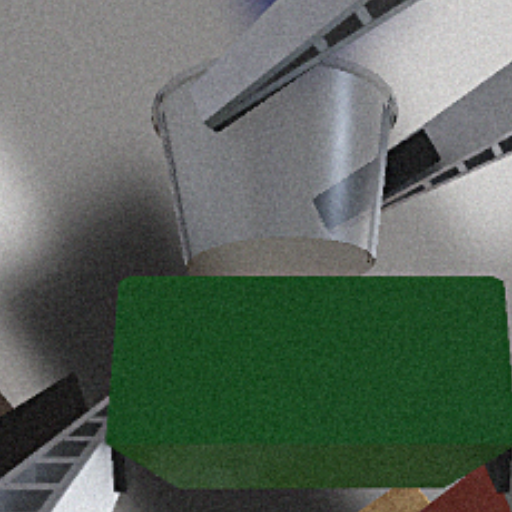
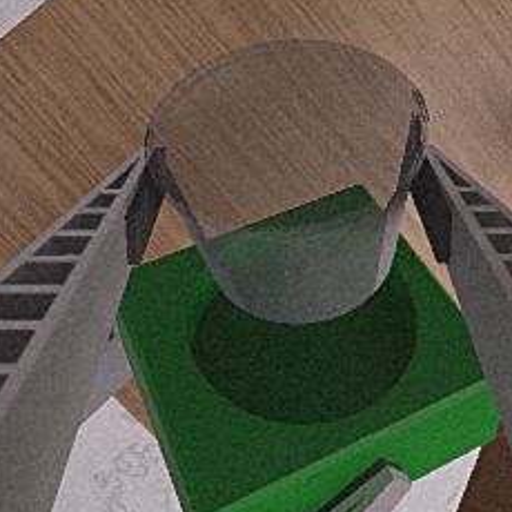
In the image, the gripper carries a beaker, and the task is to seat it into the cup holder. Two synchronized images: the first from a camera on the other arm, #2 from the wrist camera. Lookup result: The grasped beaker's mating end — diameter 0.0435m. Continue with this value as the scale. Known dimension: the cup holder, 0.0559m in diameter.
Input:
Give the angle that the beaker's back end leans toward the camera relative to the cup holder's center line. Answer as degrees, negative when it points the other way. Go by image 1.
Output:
5
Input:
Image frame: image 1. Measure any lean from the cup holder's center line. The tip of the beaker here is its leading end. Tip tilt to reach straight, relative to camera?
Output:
5° toward the camera.
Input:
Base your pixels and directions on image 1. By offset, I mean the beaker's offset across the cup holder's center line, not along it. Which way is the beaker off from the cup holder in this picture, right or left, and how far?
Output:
Left, 6 mm
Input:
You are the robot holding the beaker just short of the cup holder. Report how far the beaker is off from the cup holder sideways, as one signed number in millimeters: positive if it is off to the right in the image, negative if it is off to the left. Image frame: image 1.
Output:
-6 mm
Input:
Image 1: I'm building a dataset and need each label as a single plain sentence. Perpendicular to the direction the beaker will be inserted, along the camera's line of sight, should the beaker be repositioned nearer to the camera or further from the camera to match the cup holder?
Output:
It should be repositioned nearer to the camera.
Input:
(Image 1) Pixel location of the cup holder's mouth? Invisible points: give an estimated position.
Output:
[306, 336]
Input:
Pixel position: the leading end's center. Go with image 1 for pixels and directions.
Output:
[280, 267]
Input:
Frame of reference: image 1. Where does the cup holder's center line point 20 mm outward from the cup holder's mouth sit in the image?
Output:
[306, 251]
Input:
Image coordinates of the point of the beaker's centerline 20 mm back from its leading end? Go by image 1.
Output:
[277, 186]
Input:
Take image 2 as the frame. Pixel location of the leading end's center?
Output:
[300, 243]
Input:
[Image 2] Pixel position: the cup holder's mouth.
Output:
[301, 312]
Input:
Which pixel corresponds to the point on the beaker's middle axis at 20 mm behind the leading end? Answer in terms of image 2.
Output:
[292, 183]
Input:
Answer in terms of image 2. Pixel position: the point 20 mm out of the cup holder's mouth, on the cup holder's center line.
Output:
[301, 259]
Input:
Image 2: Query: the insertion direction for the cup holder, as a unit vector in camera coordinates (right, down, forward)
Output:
[0.02, 0.81, 0.59]
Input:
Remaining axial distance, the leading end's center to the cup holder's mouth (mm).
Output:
17 mm
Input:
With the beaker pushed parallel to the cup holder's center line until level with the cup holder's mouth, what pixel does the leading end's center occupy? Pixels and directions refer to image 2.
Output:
[300, 289]
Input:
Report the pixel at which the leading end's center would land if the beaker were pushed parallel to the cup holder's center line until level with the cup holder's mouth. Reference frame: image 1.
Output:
[279, 339]
